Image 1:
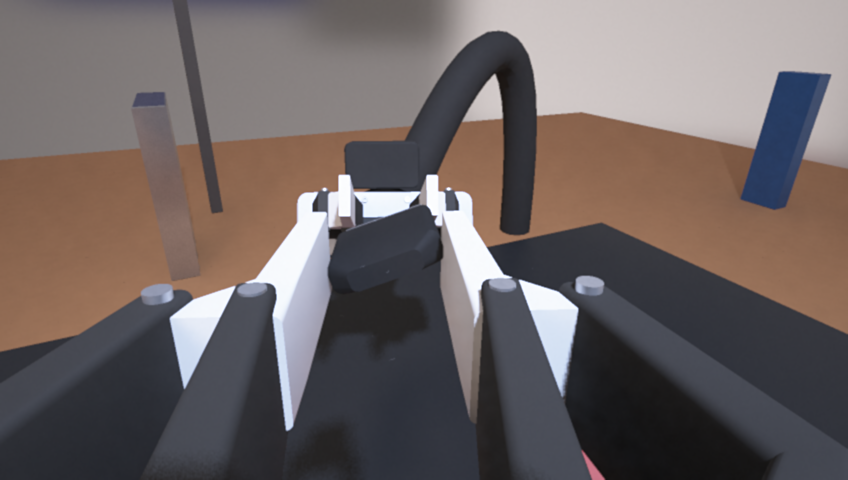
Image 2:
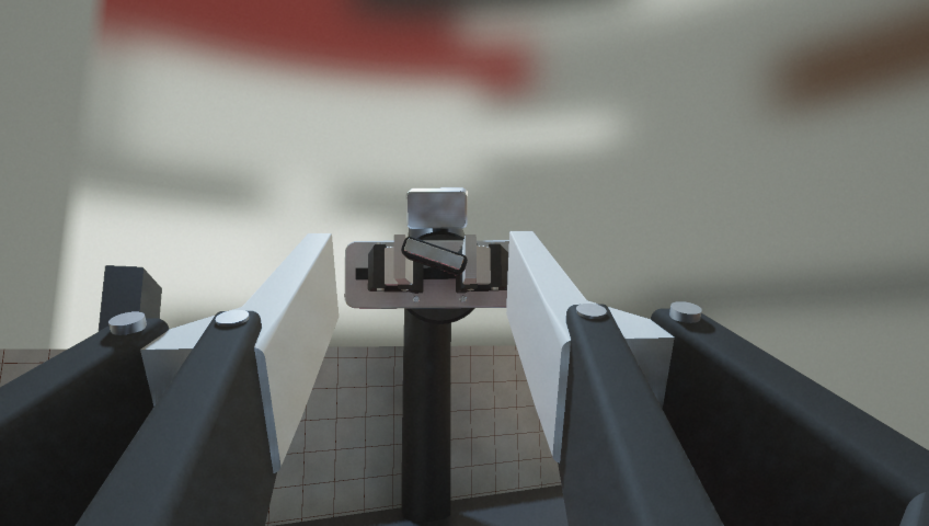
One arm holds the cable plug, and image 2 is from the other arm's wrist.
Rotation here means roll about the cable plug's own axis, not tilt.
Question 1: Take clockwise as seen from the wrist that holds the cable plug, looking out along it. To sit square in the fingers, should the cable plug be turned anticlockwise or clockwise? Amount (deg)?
Clockwise, 19 deg
